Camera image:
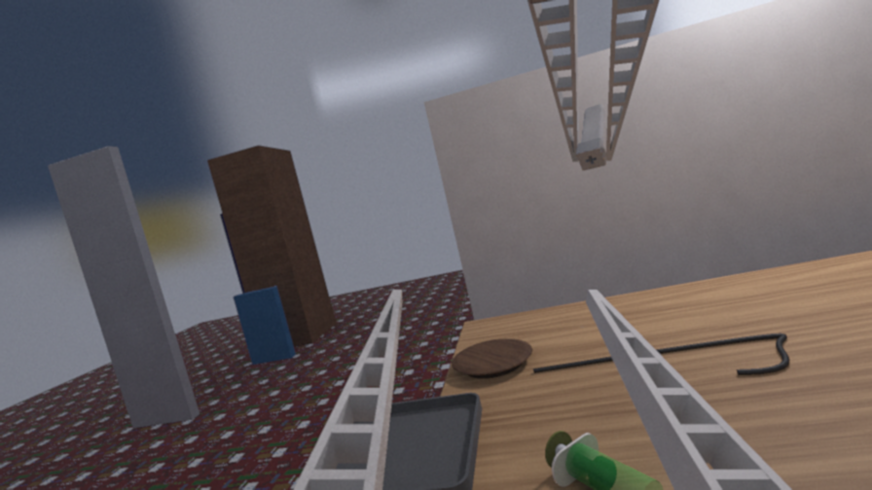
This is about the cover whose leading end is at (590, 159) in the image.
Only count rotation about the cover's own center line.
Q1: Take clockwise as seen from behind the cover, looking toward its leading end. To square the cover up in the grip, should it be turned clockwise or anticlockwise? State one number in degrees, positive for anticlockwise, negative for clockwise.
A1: +16

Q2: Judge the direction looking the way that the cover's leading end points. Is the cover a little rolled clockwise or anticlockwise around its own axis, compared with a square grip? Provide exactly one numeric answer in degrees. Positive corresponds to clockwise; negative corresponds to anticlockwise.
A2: +16
